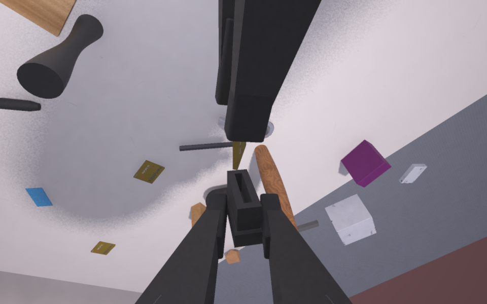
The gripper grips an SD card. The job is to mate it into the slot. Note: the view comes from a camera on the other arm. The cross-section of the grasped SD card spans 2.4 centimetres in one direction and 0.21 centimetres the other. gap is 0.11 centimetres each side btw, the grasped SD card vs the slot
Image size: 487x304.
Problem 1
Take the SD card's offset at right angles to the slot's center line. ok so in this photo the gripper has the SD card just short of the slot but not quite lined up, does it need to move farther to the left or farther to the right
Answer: farther to the right

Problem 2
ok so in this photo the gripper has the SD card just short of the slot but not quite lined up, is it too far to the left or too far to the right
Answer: too far to the left

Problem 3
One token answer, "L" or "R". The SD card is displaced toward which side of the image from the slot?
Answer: L

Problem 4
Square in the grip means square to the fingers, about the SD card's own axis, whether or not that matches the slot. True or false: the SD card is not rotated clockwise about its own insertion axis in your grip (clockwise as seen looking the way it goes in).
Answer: False

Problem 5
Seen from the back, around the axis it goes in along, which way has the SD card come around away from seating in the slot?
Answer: Clockwise

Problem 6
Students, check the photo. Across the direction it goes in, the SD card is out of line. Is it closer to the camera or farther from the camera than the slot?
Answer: Closer

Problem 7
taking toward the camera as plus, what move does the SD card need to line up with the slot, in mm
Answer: -6.0 mm
